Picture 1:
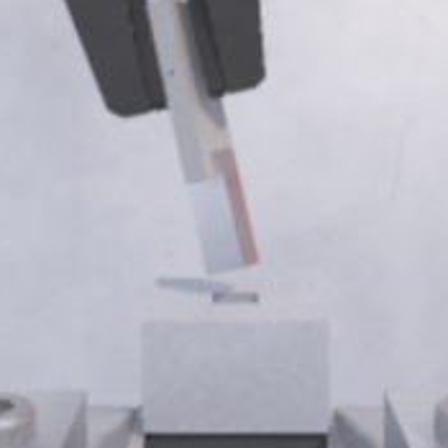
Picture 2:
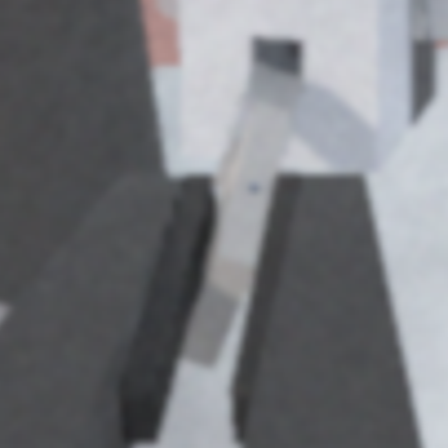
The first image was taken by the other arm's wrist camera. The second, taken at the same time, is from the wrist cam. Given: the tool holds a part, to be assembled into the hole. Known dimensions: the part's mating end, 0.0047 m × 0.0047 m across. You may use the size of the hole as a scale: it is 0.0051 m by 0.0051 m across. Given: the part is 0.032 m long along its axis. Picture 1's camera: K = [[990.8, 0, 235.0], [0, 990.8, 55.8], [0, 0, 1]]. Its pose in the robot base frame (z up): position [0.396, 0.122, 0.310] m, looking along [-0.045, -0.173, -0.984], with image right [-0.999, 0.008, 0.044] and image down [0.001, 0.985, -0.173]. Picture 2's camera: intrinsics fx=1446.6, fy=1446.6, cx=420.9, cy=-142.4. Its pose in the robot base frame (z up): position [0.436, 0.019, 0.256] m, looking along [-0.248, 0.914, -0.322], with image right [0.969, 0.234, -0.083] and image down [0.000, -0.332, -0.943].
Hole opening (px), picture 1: [235, 297]
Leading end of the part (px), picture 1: [233, 269]
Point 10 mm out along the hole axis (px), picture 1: [235, 207]
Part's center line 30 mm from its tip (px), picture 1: [176, 16]
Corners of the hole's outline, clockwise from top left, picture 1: [213, 291], [257, 291], [258, 303], [212, 303]
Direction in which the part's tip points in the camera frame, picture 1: [0.22, 0.96, -0.17]
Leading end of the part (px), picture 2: [269, 90]
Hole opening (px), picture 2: [277, 64]
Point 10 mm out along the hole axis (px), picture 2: [237, 98]
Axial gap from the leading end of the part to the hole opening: 3 mm
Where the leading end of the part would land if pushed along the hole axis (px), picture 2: [279, 81]
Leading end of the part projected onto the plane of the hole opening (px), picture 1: [233, 293]
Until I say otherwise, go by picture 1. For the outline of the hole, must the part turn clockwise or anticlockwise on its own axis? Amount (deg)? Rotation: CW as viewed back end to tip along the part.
Anticlockwise, 23°
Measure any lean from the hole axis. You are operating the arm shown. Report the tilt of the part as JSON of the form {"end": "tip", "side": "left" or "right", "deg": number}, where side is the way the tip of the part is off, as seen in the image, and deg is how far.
{"end": "tip", "side": "right", "deg": 13}
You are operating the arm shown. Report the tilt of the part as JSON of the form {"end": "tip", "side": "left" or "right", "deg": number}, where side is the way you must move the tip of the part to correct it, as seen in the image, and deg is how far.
{"end": "tip", "side": "left", "deg": 13}
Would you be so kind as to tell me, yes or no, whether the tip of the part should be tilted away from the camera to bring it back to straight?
Yes
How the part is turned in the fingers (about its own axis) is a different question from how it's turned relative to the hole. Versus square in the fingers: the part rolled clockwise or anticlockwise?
Clockwise
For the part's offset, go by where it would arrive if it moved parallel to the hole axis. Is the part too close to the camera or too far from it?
Too far
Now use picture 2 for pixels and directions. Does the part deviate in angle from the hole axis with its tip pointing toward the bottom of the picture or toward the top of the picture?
Up
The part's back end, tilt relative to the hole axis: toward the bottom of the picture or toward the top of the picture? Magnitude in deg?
Down, 11°
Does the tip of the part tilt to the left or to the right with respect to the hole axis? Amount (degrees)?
Left, 13°
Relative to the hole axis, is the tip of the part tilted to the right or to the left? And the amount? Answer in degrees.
Left, 13°
